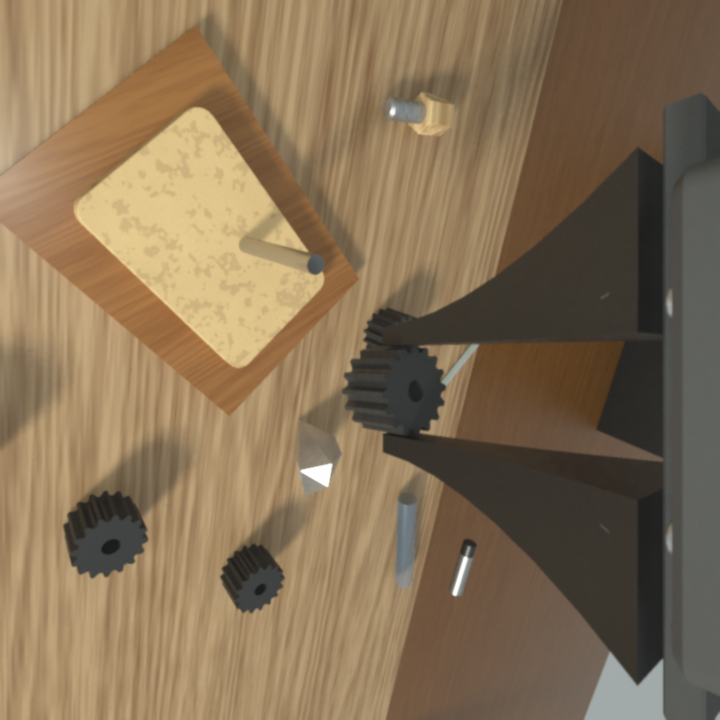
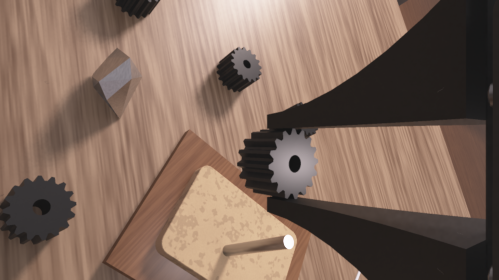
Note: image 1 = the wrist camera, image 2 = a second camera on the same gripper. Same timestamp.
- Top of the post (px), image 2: (288,241)
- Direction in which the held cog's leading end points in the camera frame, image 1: [-0.64, 0.00, 0.77]
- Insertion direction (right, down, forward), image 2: [-0.61, 0.30, 0.73]
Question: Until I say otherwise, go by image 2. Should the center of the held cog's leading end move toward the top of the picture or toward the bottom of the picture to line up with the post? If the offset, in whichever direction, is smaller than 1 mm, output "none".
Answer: Down
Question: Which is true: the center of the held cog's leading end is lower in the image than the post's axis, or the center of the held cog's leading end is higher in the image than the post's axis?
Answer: Higher
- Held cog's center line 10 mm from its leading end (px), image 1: (397,389)
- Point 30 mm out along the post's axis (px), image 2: (342,234)
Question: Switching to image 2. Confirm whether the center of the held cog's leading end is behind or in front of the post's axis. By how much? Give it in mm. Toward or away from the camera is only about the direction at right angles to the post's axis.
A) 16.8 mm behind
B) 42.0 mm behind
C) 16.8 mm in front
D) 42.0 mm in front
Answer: C
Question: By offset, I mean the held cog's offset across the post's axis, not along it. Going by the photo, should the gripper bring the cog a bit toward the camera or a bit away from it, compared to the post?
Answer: A bit away from the camera, 16.8 mm.
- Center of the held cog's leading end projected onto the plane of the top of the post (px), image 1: (347,372)
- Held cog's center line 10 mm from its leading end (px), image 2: (279,162)
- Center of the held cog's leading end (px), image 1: (374,387)
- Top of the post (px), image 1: (315,264)
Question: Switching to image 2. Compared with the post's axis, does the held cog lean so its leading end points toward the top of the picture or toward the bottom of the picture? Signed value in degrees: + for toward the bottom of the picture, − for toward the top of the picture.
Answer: -17.5
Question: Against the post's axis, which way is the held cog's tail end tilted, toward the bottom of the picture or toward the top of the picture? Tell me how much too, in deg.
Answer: Down, 17.5 deg
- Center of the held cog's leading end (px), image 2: (262,161)
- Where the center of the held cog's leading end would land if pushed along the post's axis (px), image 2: (240,170)
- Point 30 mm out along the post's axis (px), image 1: (380,283)
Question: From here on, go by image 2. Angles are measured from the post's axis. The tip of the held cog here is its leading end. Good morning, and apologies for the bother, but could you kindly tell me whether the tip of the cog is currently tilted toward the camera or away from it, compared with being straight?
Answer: Away
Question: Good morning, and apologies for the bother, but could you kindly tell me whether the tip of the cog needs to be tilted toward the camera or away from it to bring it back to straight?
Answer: Toward
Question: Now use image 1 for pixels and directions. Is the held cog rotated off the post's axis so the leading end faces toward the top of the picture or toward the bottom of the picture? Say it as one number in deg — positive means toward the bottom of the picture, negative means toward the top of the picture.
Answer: 17.0
